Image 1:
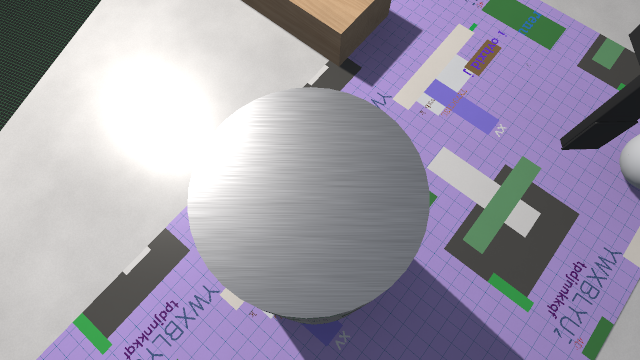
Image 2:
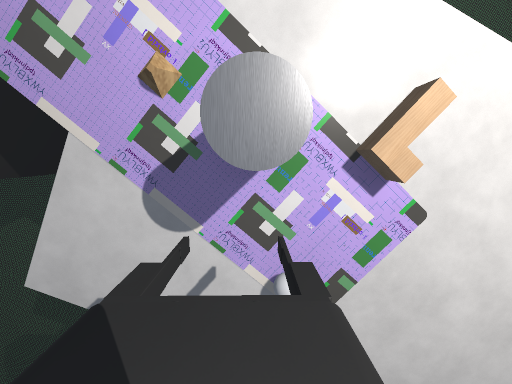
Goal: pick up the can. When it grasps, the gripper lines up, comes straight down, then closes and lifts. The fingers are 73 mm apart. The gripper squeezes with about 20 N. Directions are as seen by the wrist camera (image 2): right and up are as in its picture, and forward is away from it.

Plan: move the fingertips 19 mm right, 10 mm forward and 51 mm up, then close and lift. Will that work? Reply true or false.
false

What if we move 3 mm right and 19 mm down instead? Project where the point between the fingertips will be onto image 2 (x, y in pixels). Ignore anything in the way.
[236, 266]

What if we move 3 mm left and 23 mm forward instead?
[233, 237]

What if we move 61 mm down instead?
[233, 317]

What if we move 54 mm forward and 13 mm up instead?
[239, 218]

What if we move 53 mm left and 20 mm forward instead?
[179, 238]

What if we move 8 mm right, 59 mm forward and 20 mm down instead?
[246, 247]

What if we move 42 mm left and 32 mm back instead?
[165, 256]

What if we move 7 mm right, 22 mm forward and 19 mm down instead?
[243, 258]
